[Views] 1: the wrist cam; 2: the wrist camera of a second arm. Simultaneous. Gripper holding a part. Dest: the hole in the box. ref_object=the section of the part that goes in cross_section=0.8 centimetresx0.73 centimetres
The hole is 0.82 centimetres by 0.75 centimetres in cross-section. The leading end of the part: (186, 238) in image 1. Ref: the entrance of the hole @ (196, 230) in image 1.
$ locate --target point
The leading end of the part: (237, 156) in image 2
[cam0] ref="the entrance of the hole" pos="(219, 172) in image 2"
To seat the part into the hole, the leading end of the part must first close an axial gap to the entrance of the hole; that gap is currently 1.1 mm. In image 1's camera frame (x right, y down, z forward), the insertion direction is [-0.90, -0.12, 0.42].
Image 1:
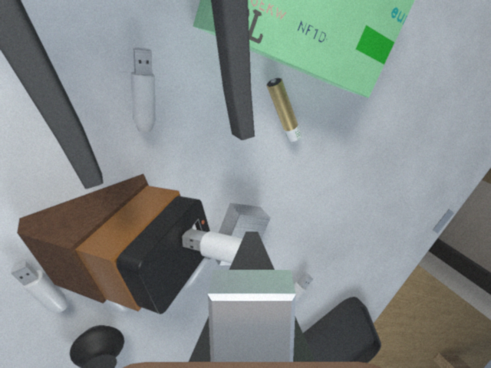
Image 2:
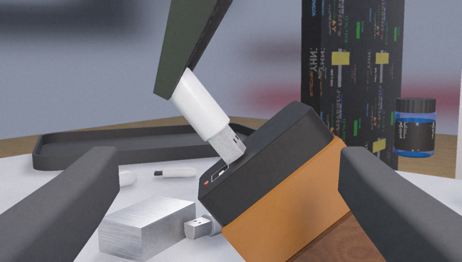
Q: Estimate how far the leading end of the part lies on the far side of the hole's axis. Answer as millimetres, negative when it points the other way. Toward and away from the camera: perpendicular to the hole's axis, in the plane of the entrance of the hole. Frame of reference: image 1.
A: -8.3
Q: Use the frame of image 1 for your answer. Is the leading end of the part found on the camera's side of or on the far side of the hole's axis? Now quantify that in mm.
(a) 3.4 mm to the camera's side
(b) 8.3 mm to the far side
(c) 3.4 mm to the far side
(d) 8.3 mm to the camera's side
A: d
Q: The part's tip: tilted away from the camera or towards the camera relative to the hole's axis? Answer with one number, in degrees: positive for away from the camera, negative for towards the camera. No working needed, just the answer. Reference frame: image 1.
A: 1
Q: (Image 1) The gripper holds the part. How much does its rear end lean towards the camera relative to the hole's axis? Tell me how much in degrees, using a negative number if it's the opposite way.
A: 1
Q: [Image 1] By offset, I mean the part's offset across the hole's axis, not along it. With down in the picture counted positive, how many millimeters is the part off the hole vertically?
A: 5.2 mm
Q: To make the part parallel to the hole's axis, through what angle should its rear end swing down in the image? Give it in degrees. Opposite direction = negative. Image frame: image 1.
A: 0
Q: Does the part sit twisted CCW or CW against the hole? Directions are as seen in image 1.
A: It sits twisted 19° CW.
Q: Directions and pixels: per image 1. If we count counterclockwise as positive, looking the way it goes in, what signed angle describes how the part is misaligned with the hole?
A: -19°
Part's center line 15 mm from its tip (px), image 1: (211, 244)
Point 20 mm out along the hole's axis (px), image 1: (228, 237)
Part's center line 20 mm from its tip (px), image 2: (204, 114)
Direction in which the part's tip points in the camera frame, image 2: [0.62, 0.77, 0.15]
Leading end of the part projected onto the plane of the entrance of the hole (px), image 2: (239, 158)
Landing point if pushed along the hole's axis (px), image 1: (185, 238)
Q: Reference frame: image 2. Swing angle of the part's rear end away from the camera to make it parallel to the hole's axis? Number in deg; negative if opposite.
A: 0
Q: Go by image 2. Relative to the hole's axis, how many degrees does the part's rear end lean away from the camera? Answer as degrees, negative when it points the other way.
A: 0
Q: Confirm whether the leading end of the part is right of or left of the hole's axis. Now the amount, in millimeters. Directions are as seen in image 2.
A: 9.0 mm right
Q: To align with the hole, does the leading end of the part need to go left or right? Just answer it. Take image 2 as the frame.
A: Left
